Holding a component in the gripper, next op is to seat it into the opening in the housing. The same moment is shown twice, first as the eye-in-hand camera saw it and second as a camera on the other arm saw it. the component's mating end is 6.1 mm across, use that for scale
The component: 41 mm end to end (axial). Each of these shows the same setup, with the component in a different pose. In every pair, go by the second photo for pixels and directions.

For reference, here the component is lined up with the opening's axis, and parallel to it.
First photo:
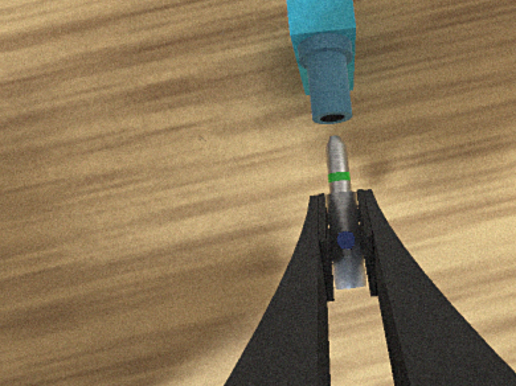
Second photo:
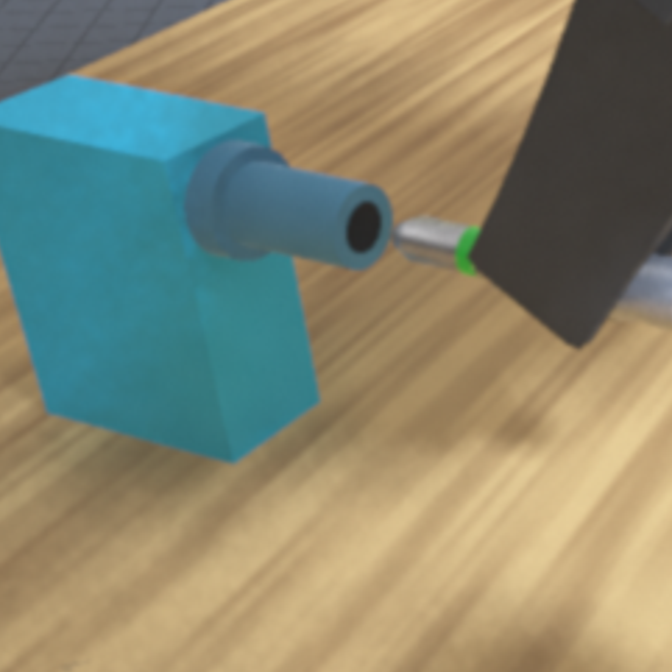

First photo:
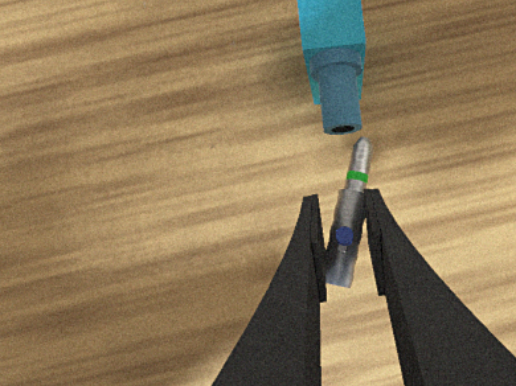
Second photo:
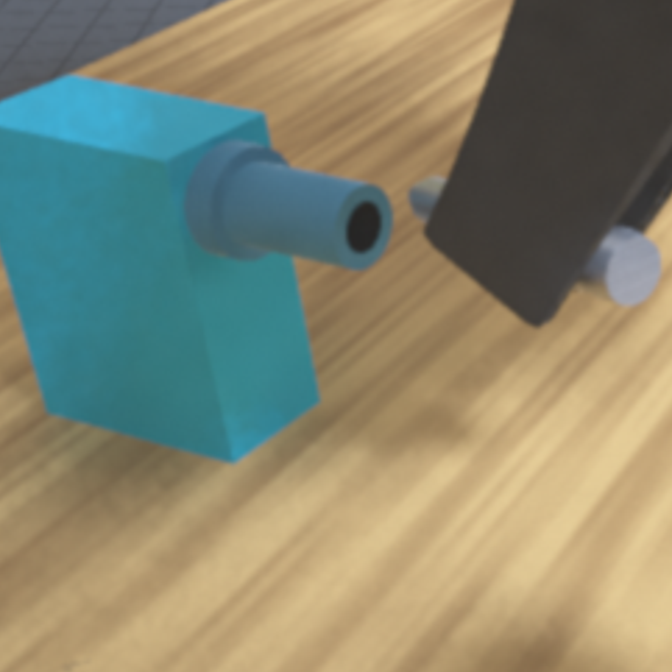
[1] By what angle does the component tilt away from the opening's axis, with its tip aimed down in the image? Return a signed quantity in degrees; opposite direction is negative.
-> -5.1

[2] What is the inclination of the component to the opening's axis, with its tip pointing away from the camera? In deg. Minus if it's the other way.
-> 17.6

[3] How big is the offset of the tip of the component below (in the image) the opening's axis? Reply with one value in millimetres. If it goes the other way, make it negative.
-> -5.5
